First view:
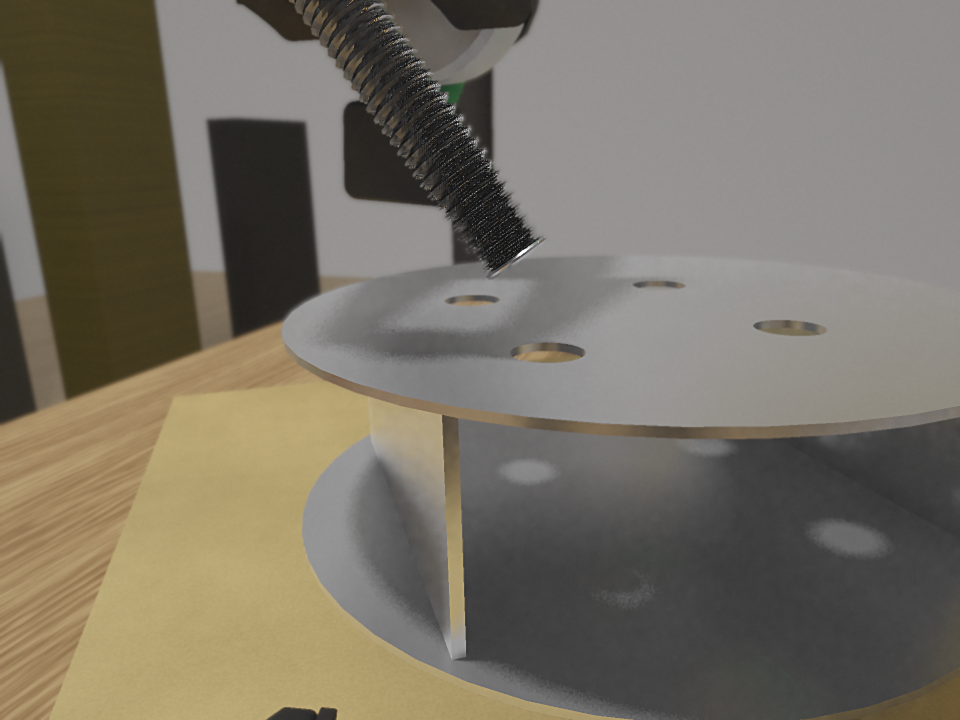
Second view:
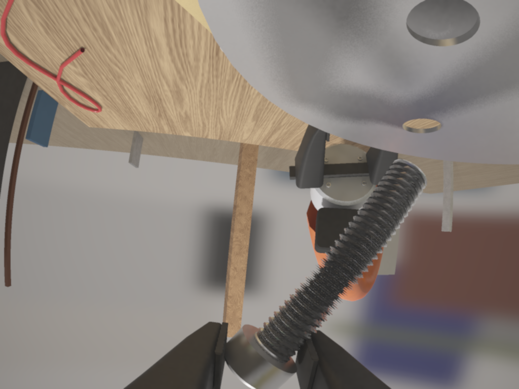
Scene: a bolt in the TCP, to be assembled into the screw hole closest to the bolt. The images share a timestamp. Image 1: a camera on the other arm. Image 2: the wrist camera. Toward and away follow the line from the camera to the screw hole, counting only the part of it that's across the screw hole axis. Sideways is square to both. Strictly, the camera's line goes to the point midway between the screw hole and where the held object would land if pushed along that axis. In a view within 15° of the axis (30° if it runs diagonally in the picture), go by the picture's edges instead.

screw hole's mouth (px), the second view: [422, 126]
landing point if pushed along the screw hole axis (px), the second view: [409, 123]
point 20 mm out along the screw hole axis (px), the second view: [423, 176]
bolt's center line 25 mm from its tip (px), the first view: [449, 161]
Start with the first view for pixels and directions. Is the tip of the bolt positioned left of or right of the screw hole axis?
left
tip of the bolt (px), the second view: [410, 173]
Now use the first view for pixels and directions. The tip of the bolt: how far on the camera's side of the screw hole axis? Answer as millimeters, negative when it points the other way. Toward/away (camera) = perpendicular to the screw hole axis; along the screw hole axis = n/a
-0.9
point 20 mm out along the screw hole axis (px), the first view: [547, 259]
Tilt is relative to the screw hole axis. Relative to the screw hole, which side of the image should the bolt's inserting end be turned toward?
Left
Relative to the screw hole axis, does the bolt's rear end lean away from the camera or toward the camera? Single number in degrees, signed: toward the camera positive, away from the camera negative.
-6
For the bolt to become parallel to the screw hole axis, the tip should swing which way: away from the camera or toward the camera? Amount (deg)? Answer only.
6° away
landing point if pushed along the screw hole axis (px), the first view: [519, 351]
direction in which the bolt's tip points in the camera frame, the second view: [0.65, -0.75, 0.09]
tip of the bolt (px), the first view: [518, 261]
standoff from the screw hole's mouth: 19.7 mm
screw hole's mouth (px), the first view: [547, 352]
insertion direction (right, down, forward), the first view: [0.02, 0.96, 0.27]
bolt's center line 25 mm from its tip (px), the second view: [374, 226]
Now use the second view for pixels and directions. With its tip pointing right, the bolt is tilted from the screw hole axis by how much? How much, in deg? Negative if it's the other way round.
28
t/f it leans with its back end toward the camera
true
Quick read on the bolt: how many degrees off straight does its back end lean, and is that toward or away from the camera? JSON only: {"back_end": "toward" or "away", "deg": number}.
{"back_end": "toward", "deg": 21}
